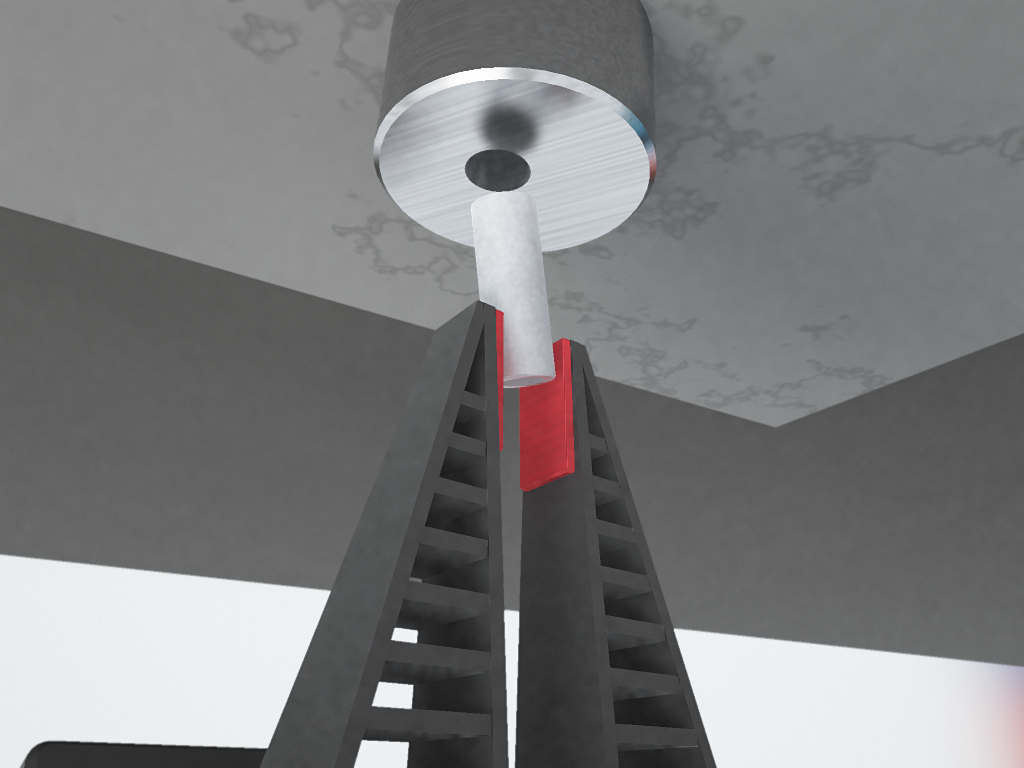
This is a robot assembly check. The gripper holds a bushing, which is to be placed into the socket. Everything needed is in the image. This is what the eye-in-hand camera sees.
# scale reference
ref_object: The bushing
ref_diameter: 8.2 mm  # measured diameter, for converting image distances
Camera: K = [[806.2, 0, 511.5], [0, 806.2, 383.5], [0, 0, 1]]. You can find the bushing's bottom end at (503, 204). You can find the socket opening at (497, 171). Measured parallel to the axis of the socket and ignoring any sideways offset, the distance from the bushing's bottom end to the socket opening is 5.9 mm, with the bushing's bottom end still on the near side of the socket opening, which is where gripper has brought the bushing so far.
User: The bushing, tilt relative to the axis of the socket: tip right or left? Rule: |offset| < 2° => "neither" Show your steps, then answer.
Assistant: Tip at (503, 204)
20 mm back along its center line: (519, 361)
If it were straight, that would be at (493, 348)
The difference has a component of 27.7 px right
At about 8.49 px/mm, that's 27.7 / 8.49 = 3.3 mm
Its back end leans asin(3.3 / 20) = 9° that way, so its tip points left
Answer: left
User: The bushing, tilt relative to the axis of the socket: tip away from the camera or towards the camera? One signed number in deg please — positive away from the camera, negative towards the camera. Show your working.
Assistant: If it were straight, the bushing would be seen about 54° from end-on
It's seen about 68° from end-on
Its back end leans 68 - 54 = 14° away from the camera, so its tip points towards the camera
Answer: -14
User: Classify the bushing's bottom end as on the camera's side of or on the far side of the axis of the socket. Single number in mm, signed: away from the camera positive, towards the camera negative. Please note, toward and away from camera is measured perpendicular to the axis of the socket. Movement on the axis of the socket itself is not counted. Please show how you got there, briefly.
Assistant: Tip at (503, 204), socket at (497, 171)
Gap along the axis ≈ 5.9 mm
Pushed straight in, it lands at (506, 166)
Its miss has a component of 5.5 px towards the camera
Scale that way ≈ 5.0 px/mm
Offset = 5.5 / 5.0 = 1.1 mm
Answer: -1.1
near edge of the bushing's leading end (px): (506, 191)
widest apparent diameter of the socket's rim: 66 px
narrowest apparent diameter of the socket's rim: 42 px
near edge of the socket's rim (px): (499, 149)
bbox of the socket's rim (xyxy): [464, 149, 530, 191]
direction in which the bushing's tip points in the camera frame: [-0.10, -0.98, 0.16]
